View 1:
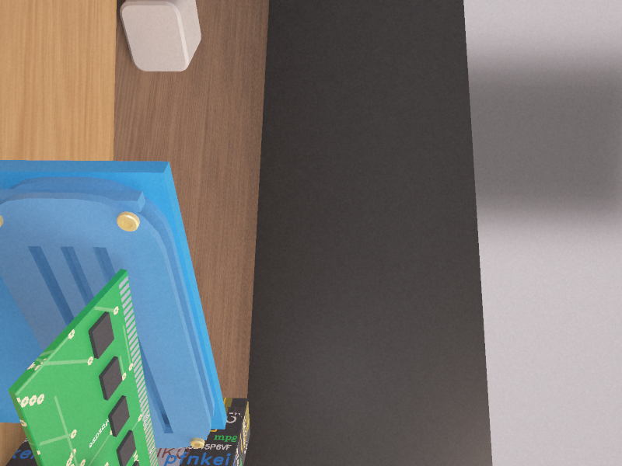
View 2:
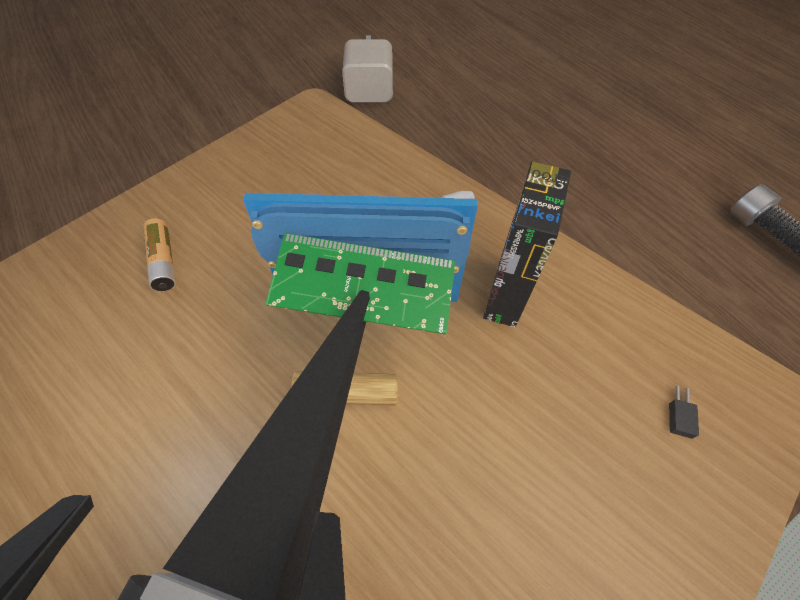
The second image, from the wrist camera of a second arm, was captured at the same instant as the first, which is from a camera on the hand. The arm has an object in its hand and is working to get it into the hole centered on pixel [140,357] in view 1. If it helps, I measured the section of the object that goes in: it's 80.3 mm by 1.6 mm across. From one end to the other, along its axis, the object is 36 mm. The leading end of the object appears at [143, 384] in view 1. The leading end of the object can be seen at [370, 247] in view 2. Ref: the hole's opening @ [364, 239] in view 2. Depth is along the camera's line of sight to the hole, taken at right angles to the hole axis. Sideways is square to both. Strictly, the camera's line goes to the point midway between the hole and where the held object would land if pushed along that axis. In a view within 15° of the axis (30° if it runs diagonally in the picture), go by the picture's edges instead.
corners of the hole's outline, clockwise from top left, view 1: [93, 248], [106, 248], [173, 432], [164, 432]
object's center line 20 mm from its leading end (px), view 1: [100, 449]
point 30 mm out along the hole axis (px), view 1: [102, 463]
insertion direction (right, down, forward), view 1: [0.04, -0.64, 0.76]
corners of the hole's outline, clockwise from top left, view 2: [279, 234], [449, 239], [449, 243], [281, 238]
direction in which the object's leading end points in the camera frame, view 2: [0.15, -0.93, 0.35]
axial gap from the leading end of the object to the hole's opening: 7 mm
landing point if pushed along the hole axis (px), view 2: [371, 236]
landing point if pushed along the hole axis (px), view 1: [150, 364]

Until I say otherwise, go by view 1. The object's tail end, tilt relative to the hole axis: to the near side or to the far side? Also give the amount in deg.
near side, 1.5°

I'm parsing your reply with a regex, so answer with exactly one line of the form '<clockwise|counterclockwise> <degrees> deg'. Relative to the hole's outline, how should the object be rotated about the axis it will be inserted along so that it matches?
counterclockwise 4.4 deg

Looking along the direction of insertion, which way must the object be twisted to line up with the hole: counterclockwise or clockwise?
counterclockwise

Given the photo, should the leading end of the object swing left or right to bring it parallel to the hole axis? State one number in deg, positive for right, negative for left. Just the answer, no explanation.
-13.8

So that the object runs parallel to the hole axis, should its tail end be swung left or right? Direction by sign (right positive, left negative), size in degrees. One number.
13.8

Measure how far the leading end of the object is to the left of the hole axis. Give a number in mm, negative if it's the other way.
-3

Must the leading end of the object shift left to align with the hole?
yes

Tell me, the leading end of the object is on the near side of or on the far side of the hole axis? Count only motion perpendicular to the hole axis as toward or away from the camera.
far side
